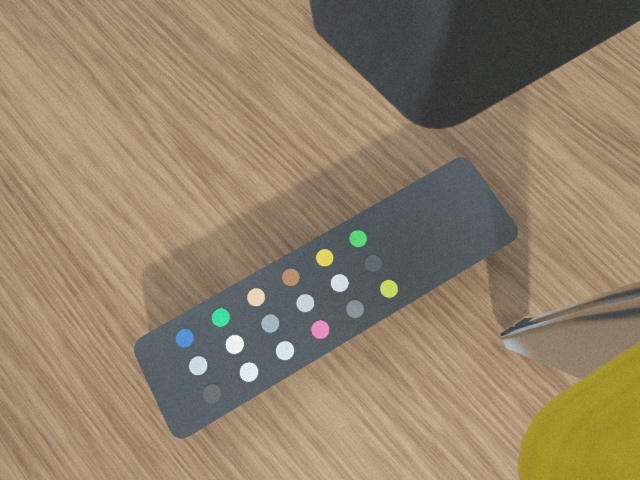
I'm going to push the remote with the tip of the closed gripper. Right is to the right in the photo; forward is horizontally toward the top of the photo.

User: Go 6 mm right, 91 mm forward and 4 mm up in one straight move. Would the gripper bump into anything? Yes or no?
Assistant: Yes
